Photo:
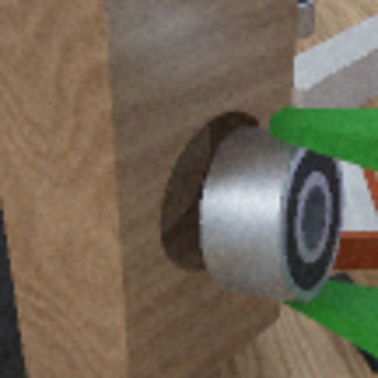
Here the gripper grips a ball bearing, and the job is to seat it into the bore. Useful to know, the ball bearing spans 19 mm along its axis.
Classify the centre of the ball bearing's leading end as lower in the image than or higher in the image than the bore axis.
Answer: lower
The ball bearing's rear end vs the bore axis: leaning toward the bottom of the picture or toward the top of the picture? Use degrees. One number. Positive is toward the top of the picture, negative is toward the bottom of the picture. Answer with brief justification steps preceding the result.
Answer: Leading end at x=241, y=210
10 mm back along its center line: x=279, y=214
If it were straight, that would be at x=275, y=225
The difference has a component of 11.5 px toward the top of the picture
At about 4.25 px/mm, that's 11.5 / 4.25 = 2.7 mm
Its rear end leans asin(2.7 / 10) = 16° that way, so its leading end points toward the bottom of the picture
Answer: 16
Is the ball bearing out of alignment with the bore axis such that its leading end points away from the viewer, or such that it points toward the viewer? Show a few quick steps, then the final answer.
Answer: Leading end at x=241, y=210
10 mm back along its center line: x=279, y=214
If it were straight, that would be at x=275, y=225
The difference has a component of 1.2 px away from the viewer
At about 2.03 px/mm, that's 1.2 / 2.03 = 0.6 mm
Its rear end leans asin(0.6 / 10) = 3° that way, so its leading end points toward the viewer
Answer: toward
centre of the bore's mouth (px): x=217, y=192
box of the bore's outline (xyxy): [160, 111, 267, 270]
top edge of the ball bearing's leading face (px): x=254, y=130
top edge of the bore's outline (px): x=250, y=114
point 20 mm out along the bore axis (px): x=285, y=221
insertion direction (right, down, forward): [-0.82, -0.35, 0.45]
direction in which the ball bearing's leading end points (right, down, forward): [-0.92, -0.09, 0.38]
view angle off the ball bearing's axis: 64°
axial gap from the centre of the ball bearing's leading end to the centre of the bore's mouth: 5.6 mm
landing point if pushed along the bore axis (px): x=223, y=202
